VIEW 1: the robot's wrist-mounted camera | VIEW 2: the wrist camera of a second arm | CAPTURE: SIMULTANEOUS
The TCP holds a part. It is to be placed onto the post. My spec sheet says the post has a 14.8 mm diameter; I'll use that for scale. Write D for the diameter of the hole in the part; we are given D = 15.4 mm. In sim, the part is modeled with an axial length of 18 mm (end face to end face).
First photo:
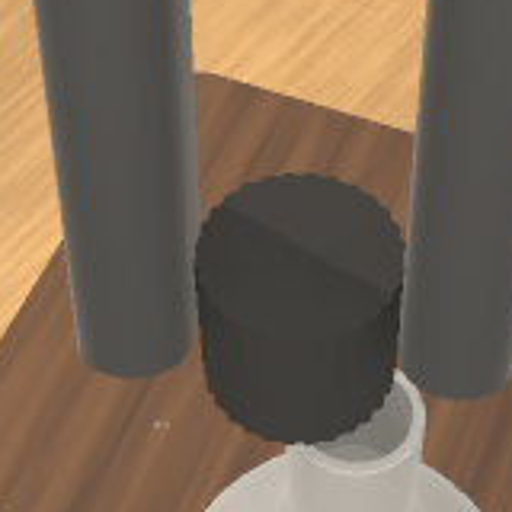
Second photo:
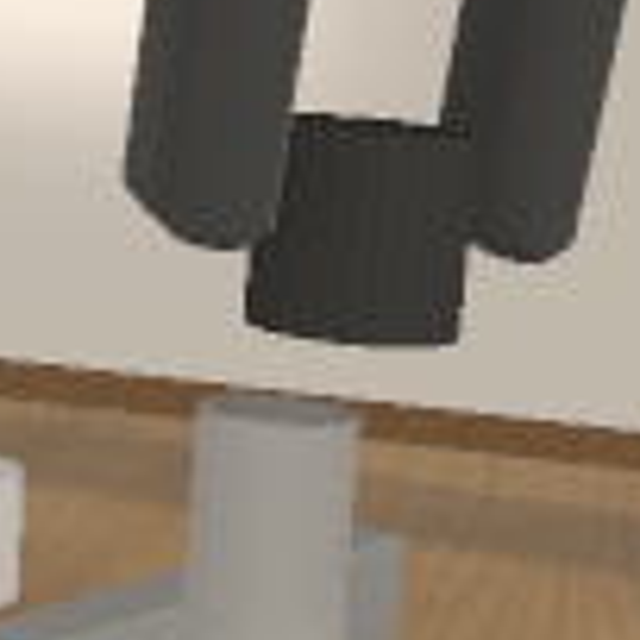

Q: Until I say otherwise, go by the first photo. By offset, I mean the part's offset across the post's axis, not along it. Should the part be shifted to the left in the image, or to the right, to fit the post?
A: It should be shifted to the right.
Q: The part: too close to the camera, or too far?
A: Too far
